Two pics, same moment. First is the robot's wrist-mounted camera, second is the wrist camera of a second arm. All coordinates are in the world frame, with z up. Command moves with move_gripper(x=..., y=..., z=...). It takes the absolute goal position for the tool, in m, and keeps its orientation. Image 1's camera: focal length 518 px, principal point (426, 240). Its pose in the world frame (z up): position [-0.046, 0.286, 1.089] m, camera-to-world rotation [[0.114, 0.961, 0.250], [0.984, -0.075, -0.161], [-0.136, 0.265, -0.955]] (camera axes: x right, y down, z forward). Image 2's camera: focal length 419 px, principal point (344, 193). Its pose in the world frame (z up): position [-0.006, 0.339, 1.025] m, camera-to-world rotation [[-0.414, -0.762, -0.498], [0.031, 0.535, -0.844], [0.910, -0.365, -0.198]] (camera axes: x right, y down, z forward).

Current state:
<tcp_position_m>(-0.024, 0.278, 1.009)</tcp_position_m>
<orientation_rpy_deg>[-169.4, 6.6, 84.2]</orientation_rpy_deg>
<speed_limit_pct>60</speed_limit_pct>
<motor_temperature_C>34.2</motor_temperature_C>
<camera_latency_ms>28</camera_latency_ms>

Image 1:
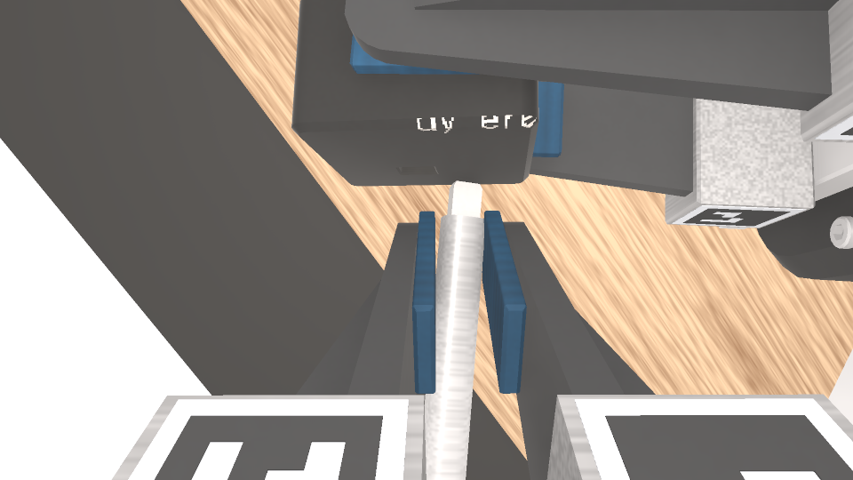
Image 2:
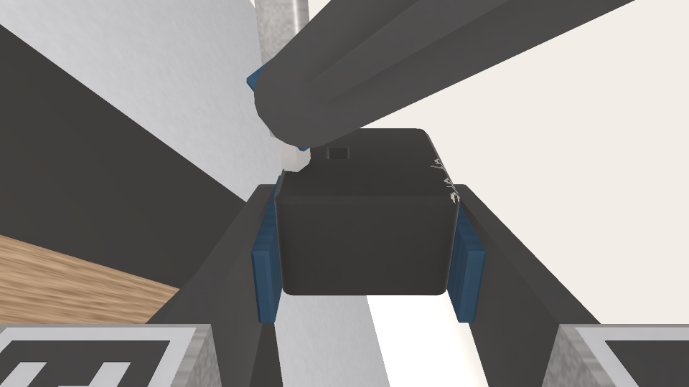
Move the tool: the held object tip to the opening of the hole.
move_gripper(x=-0.028, y=0.271, z=1.015)
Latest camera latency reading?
28 ms
